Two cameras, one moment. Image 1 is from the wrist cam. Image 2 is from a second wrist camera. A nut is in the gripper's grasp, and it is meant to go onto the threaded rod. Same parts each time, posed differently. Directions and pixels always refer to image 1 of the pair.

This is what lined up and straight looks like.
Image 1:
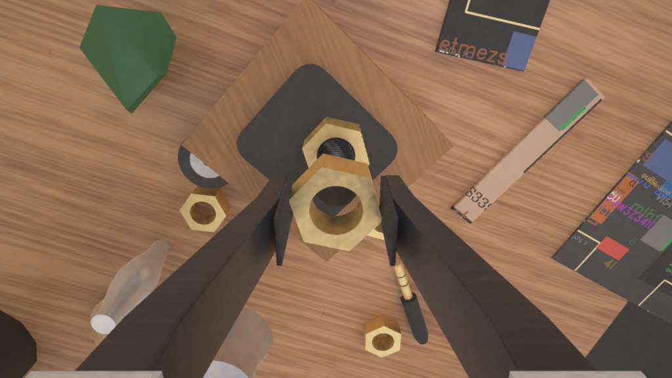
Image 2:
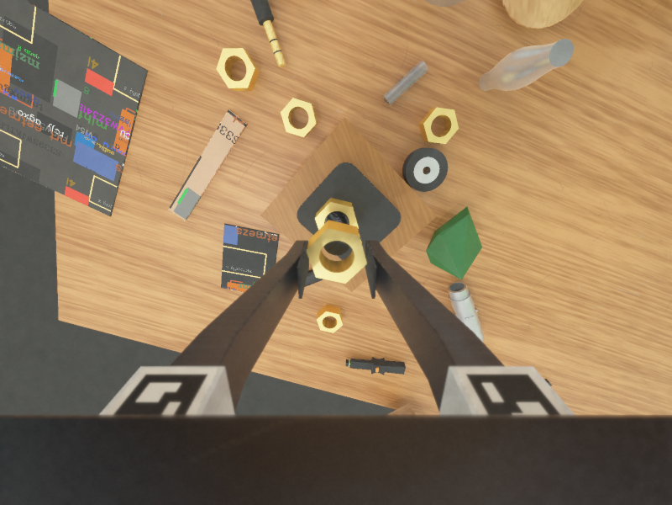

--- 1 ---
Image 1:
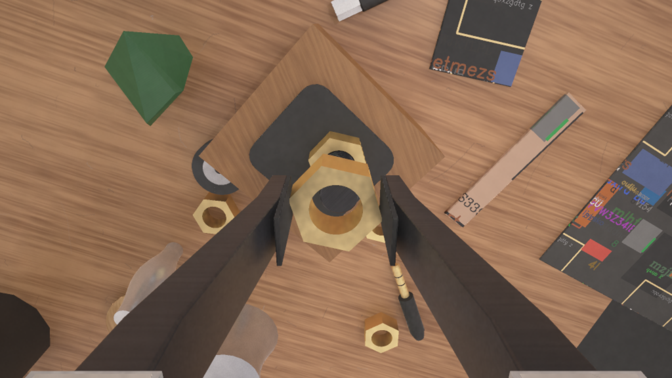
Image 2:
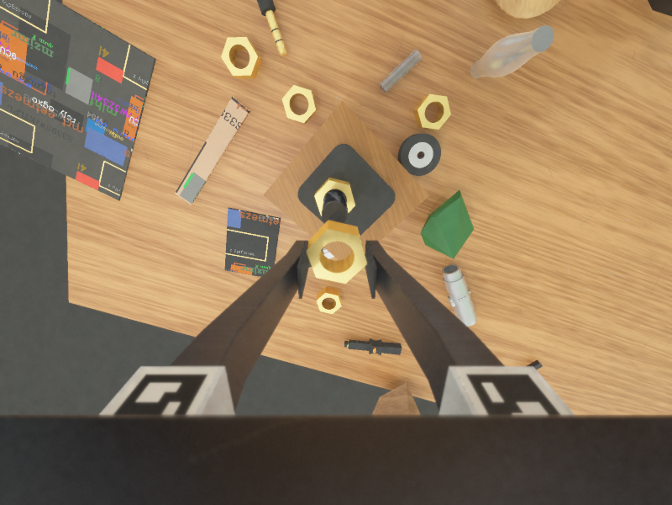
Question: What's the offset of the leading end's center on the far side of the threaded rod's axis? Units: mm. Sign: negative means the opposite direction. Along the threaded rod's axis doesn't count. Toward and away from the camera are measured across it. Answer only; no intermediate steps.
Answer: -10.6

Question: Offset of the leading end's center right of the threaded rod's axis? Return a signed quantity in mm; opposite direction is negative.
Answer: -1.1

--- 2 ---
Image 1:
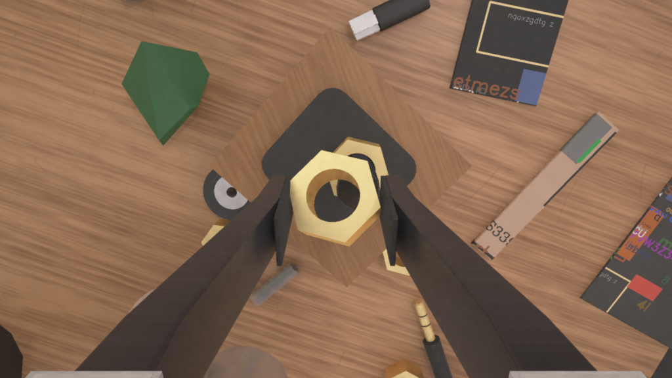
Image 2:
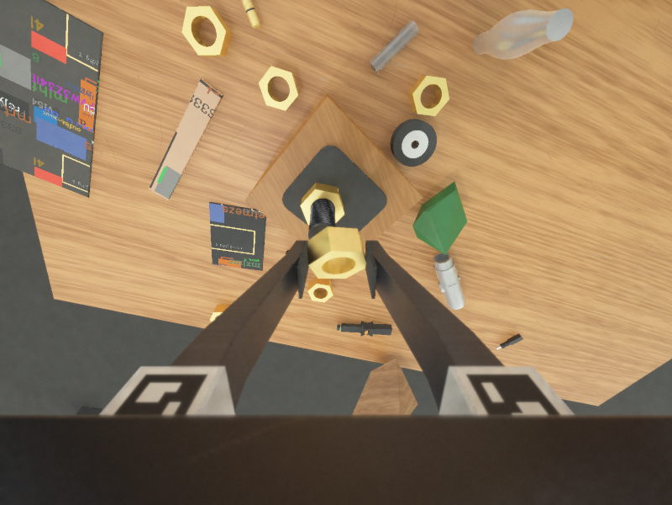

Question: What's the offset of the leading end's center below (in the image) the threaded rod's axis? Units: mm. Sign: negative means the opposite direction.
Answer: 2.4

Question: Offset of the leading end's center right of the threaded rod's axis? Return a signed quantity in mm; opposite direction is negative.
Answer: -6.7

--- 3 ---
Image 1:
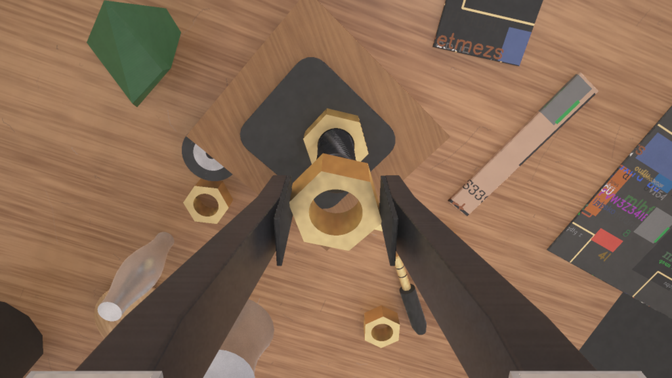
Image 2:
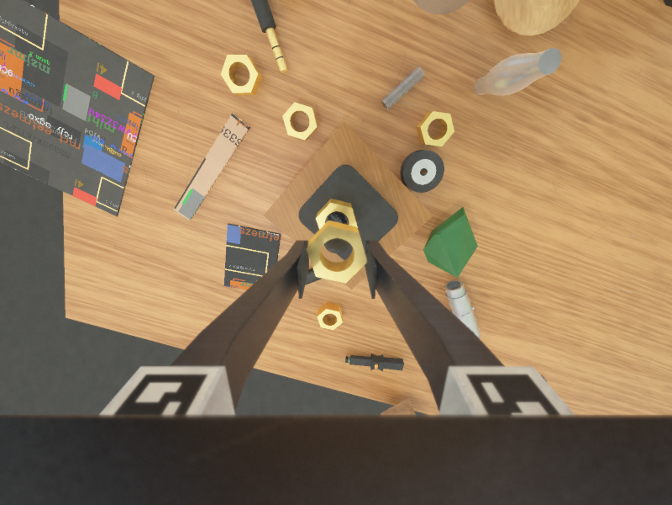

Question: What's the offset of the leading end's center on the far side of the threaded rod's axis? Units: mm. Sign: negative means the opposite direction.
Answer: 1.6

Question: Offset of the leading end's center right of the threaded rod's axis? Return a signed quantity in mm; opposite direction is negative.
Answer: 0.0
